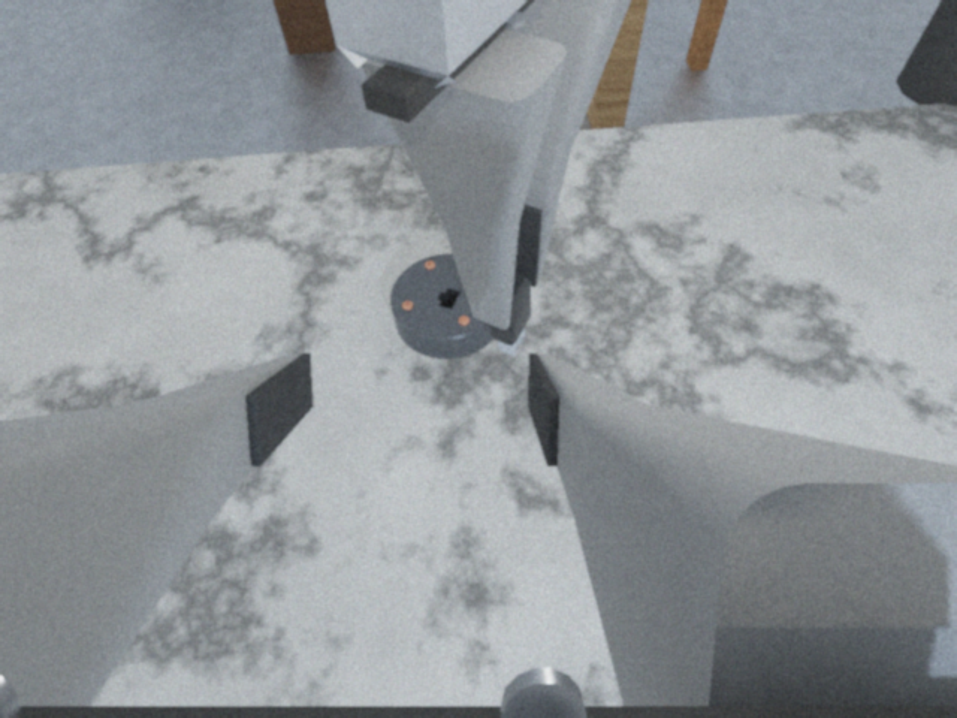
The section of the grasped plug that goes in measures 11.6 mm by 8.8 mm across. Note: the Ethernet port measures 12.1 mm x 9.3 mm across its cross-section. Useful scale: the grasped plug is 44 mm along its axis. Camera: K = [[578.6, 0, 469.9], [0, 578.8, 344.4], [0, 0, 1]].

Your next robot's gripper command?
Swing the grasped plug's tail end 3.3° right and 6.6° away from the camera, pivoting on its leading end. Turn it 9.4° counterclockwise, as seen from its tail end. Move the grasped plug 2.78 cm left and 3.48 cm away from the camera. Then guide it straight in.
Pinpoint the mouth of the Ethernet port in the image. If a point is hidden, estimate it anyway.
[449, 298]
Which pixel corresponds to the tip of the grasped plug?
[512, 342]
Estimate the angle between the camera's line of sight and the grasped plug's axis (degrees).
29.1°
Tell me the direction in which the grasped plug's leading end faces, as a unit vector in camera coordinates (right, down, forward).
[0.10, 0.48, 0.87]
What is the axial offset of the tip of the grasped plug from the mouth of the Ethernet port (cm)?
0.88 cm
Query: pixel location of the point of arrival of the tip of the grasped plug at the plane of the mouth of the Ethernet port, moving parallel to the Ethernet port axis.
[512, 354]
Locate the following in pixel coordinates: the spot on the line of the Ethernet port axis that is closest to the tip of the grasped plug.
[448, 286]
